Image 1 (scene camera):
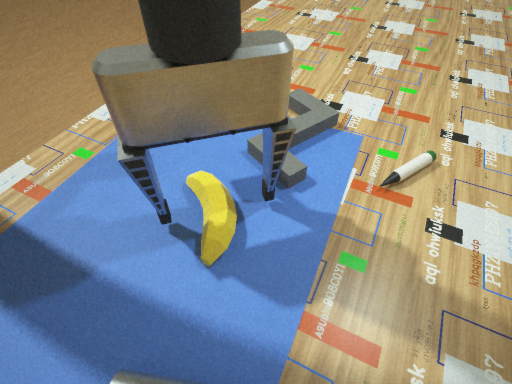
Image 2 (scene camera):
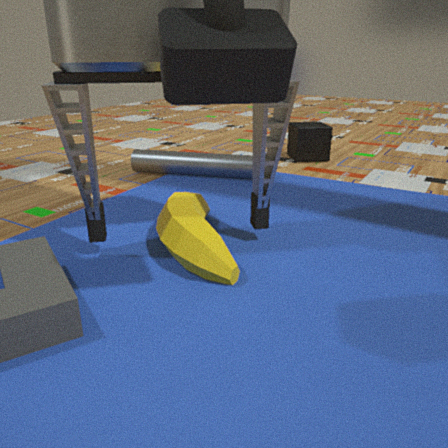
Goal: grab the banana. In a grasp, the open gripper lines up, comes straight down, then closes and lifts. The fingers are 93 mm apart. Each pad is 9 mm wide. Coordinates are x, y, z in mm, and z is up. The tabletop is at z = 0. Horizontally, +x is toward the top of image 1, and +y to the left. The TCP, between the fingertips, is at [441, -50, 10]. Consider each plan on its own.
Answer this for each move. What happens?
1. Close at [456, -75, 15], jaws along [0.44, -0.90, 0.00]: A finger hits the Z-shaped block on the way in.
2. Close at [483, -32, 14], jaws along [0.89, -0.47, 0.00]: It slips out of the fingers as they lift.
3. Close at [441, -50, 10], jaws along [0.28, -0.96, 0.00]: It's held firmly, and lifts cleanly.
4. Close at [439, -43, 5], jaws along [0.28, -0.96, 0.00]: It's held firmly, and lifts cleanly.
